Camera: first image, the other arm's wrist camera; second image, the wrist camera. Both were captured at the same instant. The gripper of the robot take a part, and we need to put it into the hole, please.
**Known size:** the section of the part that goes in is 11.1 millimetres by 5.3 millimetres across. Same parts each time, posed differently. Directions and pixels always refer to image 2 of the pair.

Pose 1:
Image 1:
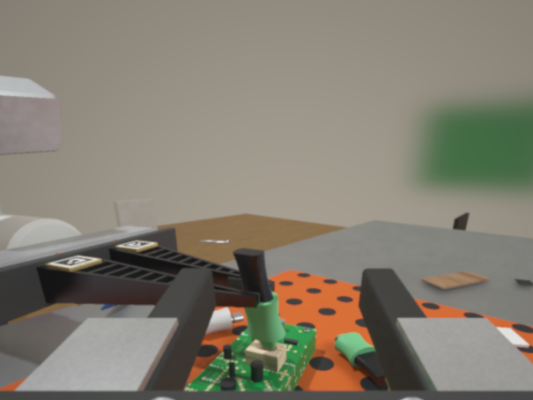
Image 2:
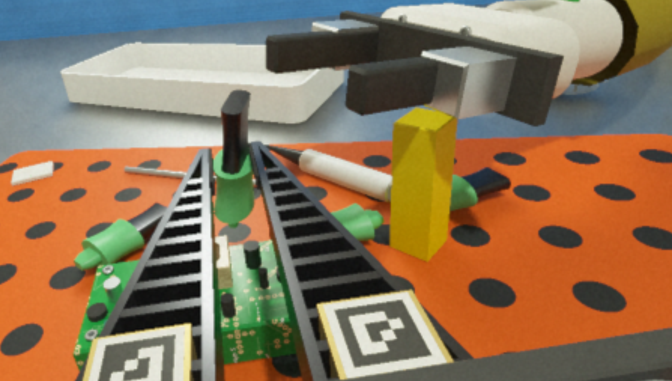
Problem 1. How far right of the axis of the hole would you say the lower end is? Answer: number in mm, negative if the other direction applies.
10.4
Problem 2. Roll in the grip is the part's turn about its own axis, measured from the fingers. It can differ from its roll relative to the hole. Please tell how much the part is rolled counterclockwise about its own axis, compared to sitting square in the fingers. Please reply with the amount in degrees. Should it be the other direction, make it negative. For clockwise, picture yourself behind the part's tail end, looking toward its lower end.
-20
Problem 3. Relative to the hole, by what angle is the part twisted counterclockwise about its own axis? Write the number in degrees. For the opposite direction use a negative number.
-20
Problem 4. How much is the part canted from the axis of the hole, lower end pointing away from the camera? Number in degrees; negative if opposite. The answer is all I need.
8
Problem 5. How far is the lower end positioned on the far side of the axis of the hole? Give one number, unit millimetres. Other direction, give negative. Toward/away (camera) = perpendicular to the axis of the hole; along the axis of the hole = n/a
5.6
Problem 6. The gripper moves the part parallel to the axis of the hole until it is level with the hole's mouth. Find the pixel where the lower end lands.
(237, 238)

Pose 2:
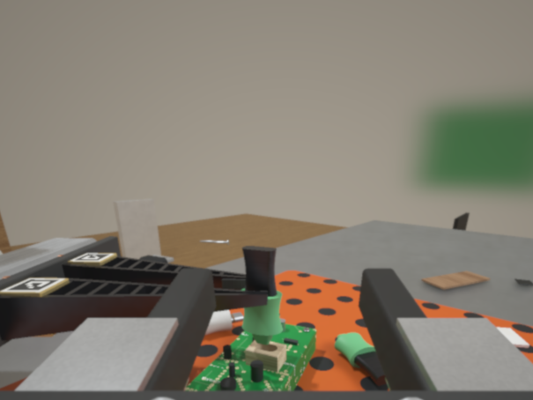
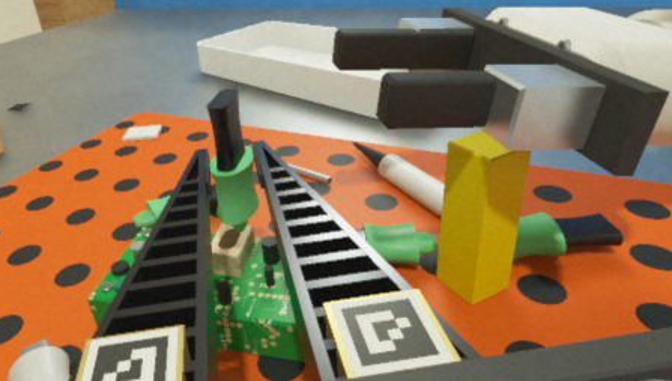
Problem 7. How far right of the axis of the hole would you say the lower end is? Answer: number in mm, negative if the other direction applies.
5.0
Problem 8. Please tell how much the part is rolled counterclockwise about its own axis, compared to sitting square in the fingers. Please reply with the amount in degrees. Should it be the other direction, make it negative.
-22
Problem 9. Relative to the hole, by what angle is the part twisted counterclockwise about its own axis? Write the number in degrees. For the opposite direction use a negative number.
-1
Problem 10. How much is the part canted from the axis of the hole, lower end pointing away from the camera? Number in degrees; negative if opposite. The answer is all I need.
1
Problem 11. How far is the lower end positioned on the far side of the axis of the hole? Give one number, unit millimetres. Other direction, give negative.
-1.7
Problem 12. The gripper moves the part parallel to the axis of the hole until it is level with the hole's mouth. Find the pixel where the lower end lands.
(243, 239)

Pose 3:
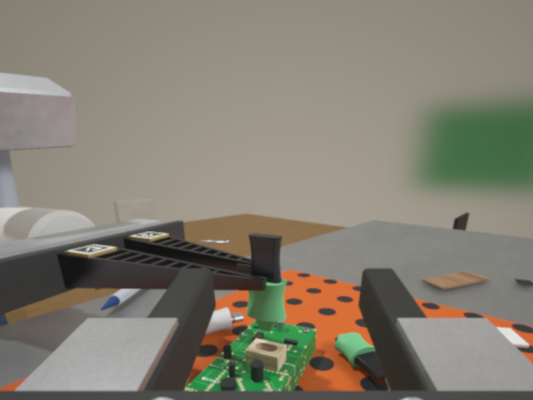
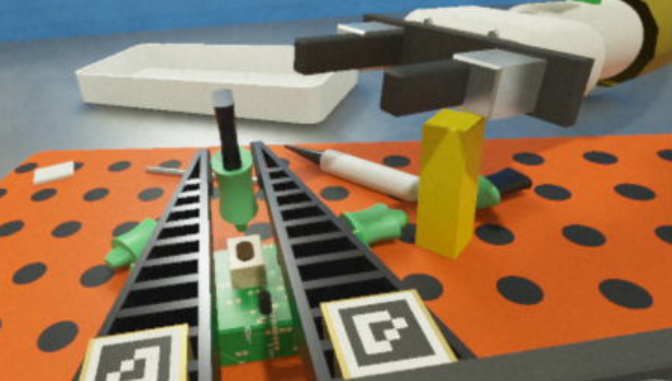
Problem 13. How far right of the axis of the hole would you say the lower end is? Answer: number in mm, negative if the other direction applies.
0.0
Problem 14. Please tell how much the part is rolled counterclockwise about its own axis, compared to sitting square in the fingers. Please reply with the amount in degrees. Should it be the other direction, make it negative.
0
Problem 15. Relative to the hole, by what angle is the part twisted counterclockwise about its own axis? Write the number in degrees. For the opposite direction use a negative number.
0
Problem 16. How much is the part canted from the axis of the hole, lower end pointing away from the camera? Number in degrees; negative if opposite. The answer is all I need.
0
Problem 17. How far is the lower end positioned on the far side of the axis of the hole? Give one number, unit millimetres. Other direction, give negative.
0.0
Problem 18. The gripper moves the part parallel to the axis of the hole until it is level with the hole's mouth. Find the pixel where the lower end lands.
(244, 250)

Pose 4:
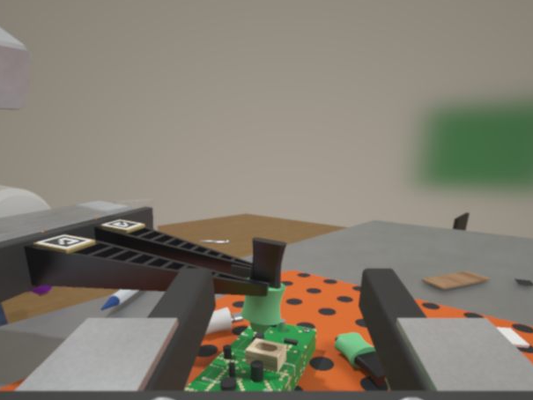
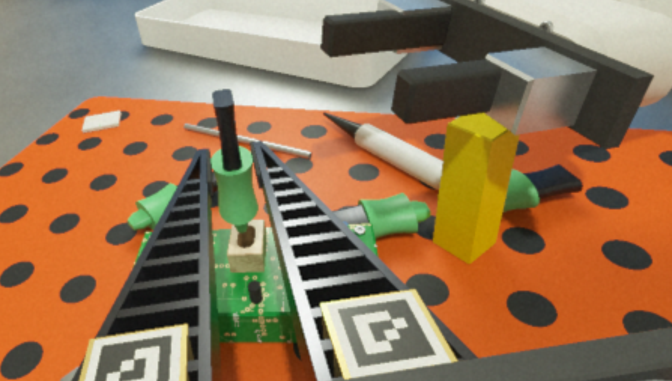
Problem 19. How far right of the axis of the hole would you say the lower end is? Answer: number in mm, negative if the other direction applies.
-1.2
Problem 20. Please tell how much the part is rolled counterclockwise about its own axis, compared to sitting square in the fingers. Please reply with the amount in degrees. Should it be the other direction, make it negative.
0
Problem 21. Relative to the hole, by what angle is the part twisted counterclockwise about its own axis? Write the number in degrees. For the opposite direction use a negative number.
11
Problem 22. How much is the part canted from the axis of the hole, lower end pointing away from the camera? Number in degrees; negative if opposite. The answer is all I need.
-7
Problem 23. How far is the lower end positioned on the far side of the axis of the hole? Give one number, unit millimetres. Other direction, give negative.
-4.1
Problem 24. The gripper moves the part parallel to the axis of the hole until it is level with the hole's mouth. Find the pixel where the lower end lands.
(244, 244)
